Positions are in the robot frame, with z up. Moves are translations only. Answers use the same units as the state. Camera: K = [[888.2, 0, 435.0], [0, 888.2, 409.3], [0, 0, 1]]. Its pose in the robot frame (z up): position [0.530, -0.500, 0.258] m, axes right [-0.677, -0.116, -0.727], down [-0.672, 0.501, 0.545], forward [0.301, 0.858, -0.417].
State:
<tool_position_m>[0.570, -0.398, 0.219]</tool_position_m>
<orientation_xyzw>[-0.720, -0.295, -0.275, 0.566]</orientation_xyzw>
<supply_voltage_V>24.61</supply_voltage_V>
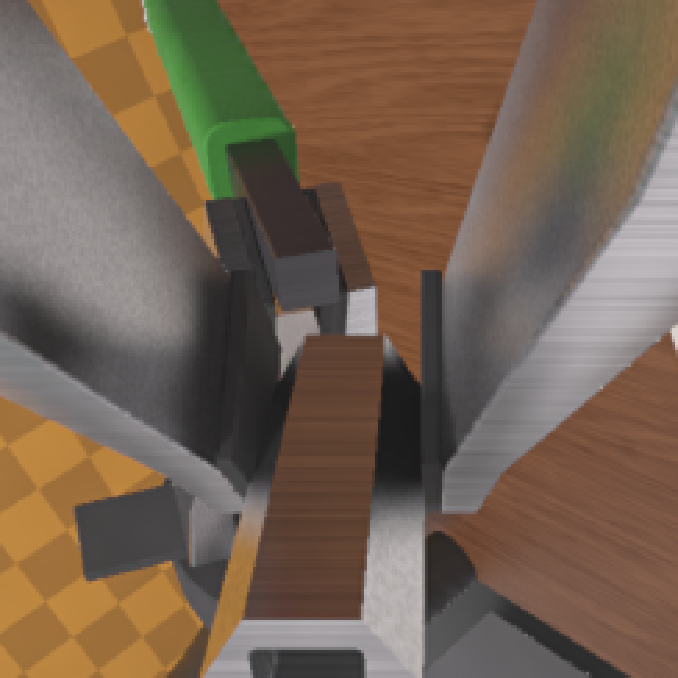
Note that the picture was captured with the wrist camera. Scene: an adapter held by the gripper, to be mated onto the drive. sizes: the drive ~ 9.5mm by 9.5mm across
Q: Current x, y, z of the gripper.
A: [0.570, -0.398, 0.219]
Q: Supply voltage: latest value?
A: 24.61 V
